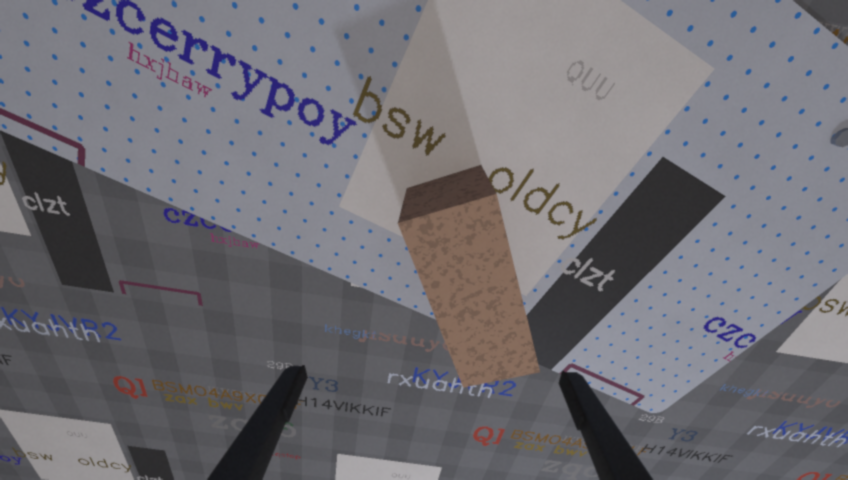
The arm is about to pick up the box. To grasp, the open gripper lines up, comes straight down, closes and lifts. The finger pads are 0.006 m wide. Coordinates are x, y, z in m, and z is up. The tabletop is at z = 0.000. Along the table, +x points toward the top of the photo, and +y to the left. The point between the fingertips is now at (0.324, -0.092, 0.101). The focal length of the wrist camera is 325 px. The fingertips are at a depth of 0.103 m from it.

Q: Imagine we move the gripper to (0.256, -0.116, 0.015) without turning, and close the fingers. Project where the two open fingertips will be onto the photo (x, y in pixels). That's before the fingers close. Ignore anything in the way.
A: (406, 339) and (531, 342)

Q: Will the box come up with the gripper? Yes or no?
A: No
